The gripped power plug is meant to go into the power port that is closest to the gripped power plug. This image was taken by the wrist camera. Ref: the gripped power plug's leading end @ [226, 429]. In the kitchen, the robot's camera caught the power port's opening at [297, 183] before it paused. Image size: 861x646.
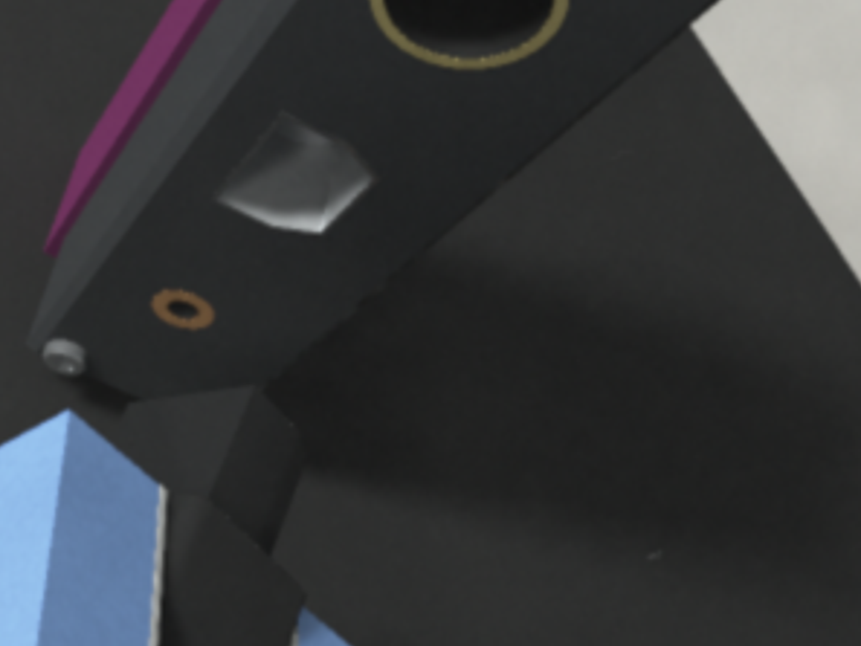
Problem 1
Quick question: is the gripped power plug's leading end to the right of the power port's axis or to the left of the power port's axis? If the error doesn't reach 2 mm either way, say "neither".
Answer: neither
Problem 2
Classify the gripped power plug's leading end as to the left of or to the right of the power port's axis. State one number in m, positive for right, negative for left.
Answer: -0.0011
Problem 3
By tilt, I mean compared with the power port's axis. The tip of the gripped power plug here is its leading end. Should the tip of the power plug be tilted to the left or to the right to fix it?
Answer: The tip should be tilted to the left.
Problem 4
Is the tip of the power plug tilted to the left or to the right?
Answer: The tip is tilted to the right.
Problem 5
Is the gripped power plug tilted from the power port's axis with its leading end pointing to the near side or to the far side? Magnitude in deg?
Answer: 1 degree to the far side
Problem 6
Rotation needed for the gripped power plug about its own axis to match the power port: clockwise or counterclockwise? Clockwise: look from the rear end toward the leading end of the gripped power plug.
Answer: counterclockwise
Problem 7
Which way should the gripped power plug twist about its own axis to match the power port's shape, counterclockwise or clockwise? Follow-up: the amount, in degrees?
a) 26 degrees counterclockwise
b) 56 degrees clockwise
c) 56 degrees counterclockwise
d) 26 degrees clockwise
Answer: a
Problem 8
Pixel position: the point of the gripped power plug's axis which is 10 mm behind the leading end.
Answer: [190, 513]
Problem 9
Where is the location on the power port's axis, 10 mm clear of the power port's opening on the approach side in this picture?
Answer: [280, 253]
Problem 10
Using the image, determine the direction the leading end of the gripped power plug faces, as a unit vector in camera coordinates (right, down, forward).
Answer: [0.39, -0.76, 0.51]
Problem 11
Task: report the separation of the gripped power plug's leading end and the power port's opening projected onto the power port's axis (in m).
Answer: 0.0327
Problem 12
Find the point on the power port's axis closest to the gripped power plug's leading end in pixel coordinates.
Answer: [236, 432]
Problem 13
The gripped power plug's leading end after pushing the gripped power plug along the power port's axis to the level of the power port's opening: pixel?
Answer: [288, 181]
